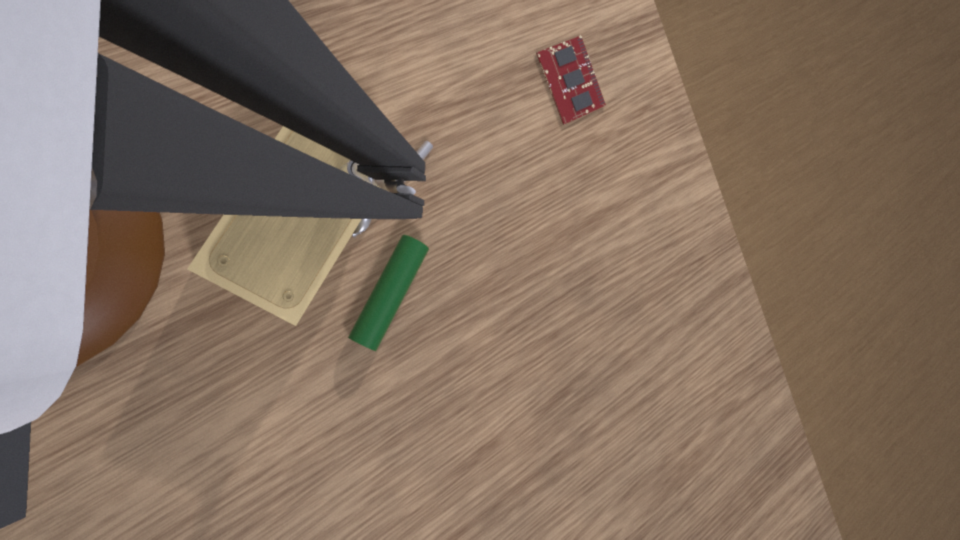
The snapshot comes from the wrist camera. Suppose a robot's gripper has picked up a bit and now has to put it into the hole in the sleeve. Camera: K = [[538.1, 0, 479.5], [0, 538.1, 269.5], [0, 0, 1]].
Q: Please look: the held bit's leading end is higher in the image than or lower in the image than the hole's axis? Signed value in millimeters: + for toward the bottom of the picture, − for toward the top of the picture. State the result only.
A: 0
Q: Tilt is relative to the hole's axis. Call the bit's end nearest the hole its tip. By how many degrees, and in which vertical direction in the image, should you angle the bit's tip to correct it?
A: 13° down
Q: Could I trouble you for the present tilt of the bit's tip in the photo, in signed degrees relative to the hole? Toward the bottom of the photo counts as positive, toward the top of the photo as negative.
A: -13°
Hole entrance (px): (358, 168)
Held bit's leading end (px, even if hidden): (358, 169)
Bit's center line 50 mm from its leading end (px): (392, 184)
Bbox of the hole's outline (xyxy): [350, 160, 366, 176]
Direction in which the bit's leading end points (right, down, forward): [-0.40, -0.26, 0.88]
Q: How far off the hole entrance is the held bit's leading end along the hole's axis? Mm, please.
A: Unclear from nearly end-on: about 0 to 8 mm. A look from the side would settle it.
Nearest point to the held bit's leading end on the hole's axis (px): (359, 168)
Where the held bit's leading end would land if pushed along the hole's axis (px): (358, 169)
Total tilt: 13°
